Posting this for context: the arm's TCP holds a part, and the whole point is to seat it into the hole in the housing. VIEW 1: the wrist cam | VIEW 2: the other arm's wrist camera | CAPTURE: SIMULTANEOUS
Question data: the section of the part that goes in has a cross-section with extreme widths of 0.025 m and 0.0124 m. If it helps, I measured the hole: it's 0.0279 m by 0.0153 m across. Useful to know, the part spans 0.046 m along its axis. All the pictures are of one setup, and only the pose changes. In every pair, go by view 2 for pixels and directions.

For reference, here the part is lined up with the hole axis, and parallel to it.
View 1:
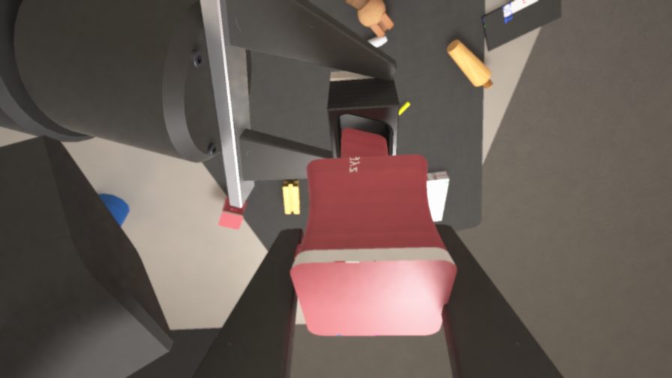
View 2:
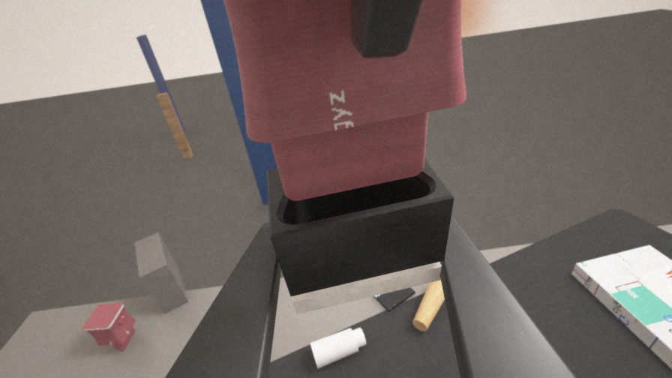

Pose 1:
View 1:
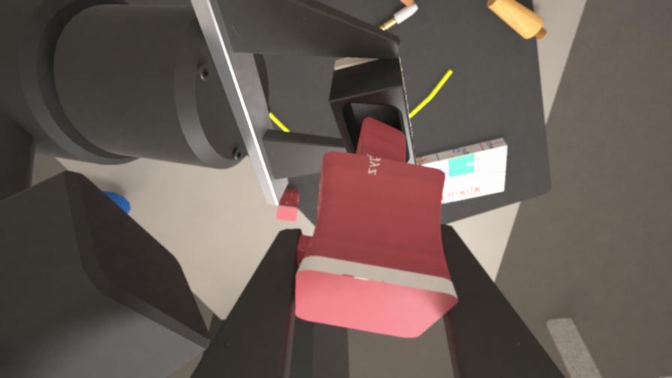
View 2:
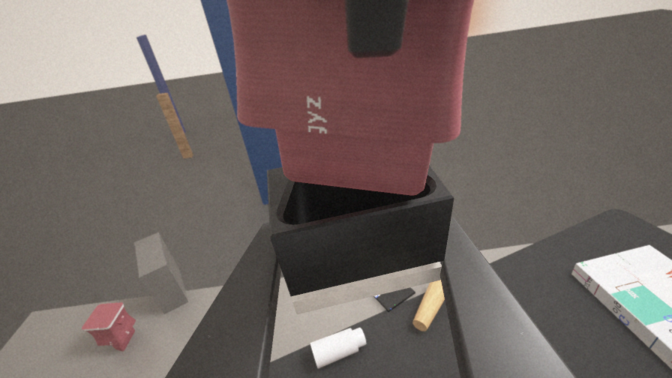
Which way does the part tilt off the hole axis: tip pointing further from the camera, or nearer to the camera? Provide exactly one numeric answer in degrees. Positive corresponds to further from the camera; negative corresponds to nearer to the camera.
4
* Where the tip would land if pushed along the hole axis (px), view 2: [357, 180]
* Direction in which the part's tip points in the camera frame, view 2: [0.03, 0.73, 0.68]
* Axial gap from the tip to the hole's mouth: 3.1 mm

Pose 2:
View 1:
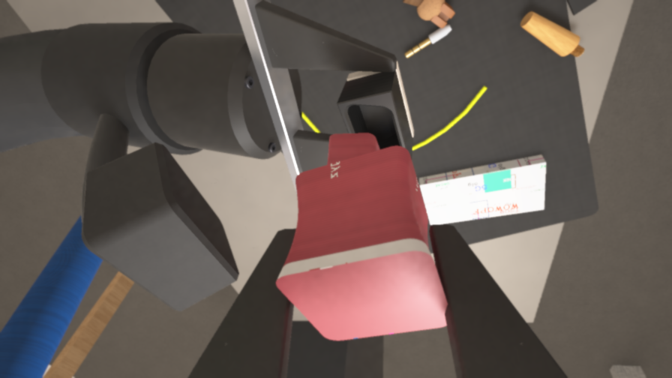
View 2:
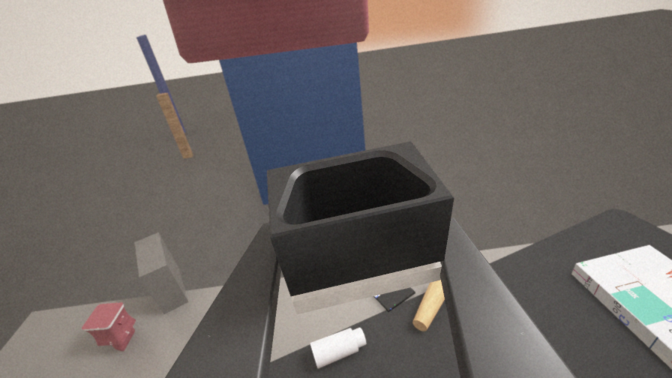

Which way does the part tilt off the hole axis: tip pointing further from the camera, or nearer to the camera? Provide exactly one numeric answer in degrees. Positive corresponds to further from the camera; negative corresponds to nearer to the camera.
-10
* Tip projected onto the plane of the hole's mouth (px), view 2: [306, 185]
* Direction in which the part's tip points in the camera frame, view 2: [0.10, 0.87, 0.48]
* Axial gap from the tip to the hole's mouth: 25.9 mm
